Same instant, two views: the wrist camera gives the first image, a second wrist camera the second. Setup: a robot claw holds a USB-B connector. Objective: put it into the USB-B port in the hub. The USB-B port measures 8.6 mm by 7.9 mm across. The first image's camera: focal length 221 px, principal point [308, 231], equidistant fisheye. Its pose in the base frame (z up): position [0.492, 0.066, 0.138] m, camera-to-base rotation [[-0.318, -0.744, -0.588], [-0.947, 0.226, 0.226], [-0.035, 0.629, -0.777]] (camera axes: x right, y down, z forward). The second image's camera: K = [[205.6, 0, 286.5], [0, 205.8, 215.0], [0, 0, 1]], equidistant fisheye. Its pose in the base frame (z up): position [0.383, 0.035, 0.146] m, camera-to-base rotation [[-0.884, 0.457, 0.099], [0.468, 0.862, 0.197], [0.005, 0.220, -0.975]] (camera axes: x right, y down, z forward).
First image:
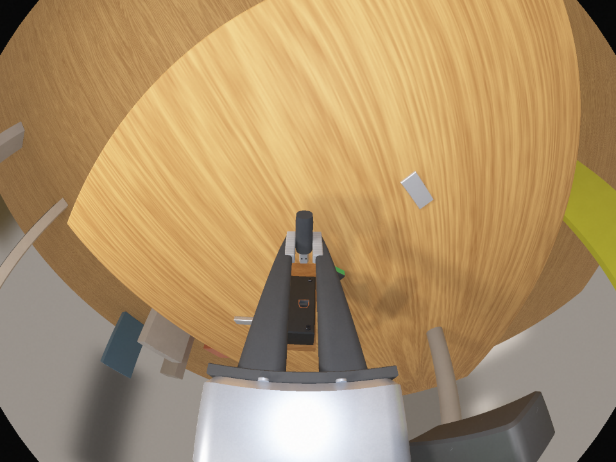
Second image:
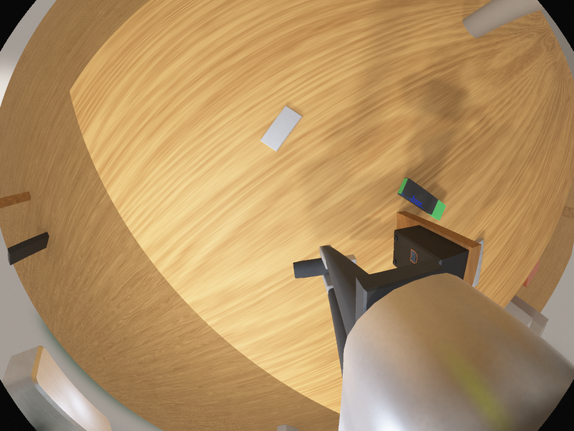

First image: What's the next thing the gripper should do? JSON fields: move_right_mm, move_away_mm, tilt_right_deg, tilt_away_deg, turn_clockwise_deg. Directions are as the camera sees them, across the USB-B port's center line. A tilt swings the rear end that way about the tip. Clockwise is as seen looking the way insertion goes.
{"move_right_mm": 0.6, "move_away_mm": -15.6, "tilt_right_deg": 0, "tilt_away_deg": 0, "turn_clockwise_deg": 2}
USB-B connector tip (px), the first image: [303, 260]
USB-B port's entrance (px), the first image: [303, 303]
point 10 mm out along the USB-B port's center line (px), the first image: [303, 297]
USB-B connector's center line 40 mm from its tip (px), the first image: [304, 221]
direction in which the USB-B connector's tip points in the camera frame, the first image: [-0.02, 0.78, 0.63]
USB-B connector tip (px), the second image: [354, 260]
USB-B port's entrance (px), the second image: [413, 256]
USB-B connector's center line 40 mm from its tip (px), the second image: [301, 269]
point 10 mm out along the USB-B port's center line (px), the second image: [402, 259]
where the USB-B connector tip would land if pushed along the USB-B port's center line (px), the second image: [403, 250]
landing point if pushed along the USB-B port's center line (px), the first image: [303, 290]
